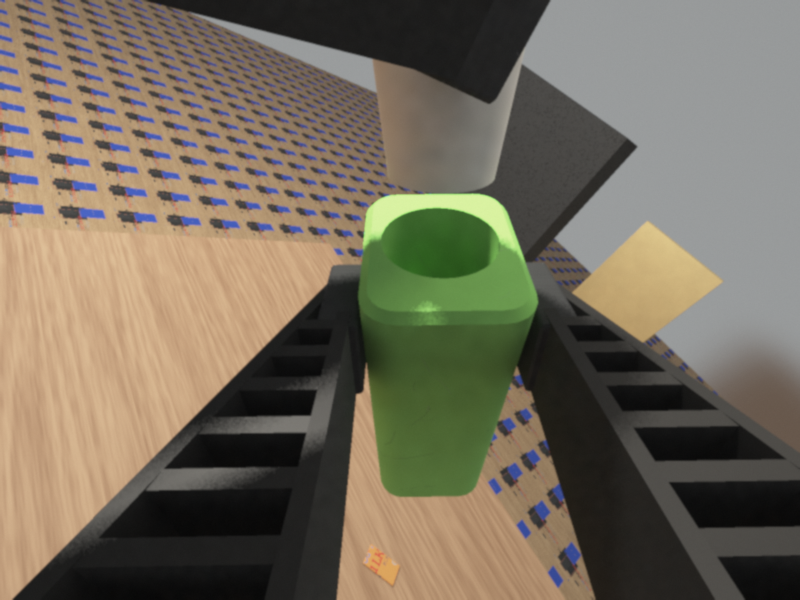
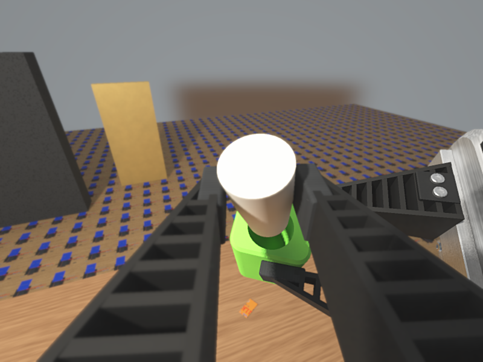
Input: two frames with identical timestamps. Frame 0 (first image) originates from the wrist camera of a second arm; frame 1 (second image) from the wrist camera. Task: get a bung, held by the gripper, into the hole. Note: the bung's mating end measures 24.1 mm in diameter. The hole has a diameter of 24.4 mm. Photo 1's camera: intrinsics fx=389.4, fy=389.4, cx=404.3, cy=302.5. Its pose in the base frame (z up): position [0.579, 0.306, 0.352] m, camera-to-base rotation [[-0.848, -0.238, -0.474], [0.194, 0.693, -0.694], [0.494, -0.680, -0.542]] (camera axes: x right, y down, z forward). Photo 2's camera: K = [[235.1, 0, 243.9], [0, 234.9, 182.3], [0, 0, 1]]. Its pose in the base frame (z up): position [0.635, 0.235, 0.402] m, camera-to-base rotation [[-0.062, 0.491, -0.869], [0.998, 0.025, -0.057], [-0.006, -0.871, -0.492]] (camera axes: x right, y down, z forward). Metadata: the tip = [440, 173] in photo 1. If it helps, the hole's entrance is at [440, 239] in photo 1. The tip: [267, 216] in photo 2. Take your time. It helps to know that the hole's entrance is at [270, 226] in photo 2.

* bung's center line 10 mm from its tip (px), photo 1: [443, 115]
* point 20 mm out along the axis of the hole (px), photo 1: [447, 142]
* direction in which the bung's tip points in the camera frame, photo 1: [0.01, 0.80, 0.60]
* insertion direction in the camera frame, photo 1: [0.00, 0.71, 0.71]
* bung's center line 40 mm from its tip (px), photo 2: [256, 169]
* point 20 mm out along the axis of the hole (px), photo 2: [273, 211]
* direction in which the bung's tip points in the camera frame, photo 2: [0.18, 0.52, 0.83]
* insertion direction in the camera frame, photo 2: [0.04, 0.50, 0.86]
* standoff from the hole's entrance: 13.3 mm
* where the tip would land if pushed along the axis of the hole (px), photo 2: [266, 226]
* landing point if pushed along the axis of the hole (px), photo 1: [437, 233]
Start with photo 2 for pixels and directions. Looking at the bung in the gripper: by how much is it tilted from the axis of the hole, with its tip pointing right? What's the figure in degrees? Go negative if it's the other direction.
+8
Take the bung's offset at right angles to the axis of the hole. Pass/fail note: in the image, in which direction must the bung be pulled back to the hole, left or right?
Right
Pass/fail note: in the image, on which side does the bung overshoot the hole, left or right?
Left
